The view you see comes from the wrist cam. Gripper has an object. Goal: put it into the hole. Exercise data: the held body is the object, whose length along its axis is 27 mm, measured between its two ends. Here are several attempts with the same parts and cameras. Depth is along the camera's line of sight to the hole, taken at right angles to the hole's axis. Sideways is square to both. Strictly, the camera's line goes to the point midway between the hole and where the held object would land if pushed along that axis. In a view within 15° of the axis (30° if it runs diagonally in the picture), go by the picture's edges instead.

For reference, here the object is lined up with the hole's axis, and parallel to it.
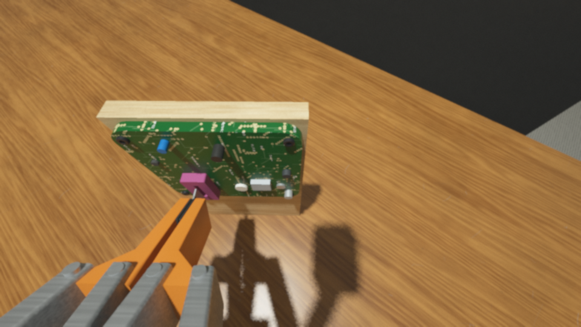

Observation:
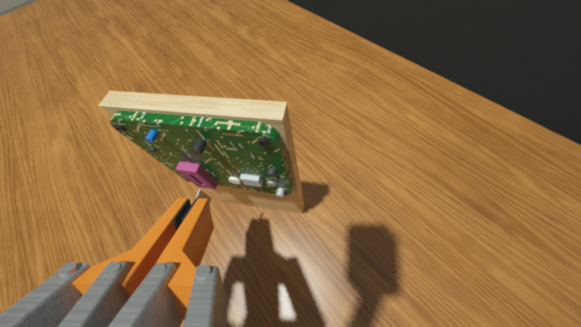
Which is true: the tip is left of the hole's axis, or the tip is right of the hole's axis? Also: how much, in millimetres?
right, 7 mm
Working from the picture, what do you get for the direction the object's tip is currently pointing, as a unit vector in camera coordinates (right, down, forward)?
[0.18, -0.88, 0.44]

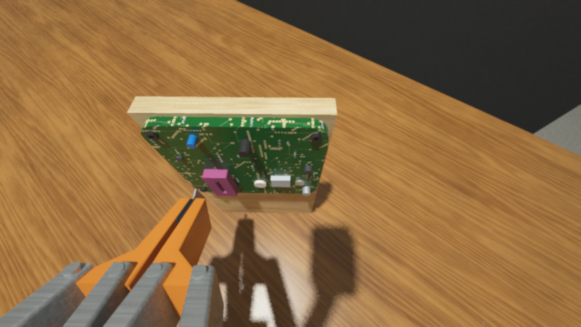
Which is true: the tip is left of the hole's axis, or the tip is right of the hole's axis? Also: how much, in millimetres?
left, 10 mm
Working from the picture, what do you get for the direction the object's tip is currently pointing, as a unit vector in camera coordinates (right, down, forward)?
[0.02, -0.87, 0.49]

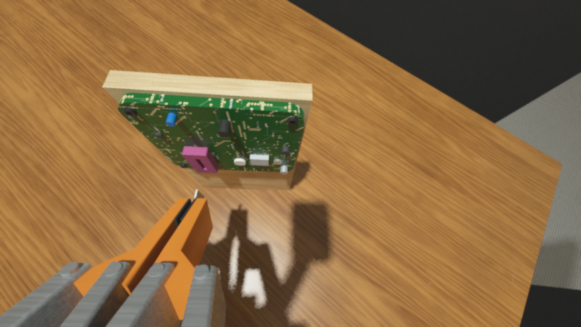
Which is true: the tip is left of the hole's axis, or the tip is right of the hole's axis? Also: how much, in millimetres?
right, 2 mm
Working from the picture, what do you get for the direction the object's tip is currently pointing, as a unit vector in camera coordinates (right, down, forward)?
[0.05, -0.92, 0.40]

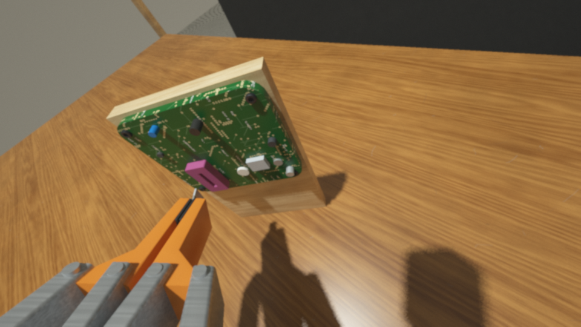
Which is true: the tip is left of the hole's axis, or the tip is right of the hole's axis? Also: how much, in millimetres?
left, 2 mm
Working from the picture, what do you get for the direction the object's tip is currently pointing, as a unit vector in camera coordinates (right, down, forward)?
[0.00, -0.84, 0.55]

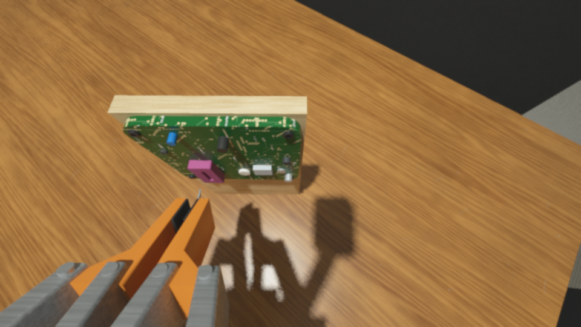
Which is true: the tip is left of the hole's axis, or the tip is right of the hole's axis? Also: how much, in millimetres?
left, 2 mm
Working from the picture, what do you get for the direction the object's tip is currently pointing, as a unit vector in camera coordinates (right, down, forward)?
[0.02, -0.87, 0.49]

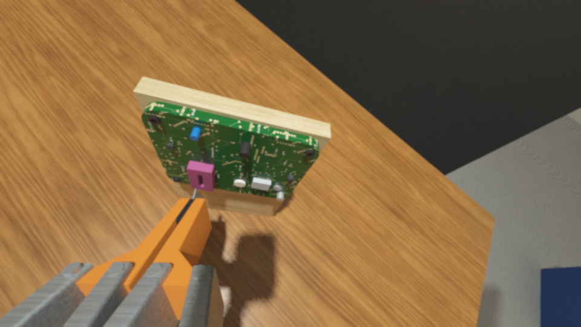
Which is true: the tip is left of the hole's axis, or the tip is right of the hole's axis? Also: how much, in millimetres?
right, 2 mm
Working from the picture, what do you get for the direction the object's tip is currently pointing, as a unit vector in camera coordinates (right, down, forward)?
[0.02, -0.87, 0.49]

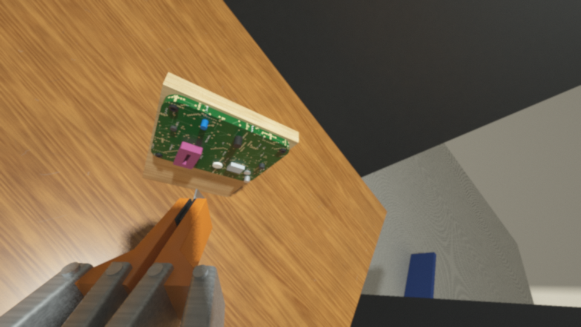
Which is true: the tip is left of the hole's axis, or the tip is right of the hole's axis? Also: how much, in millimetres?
right, 13 mm
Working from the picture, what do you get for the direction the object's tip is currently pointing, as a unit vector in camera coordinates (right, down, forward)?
[0.02, -0.87, 0.49]
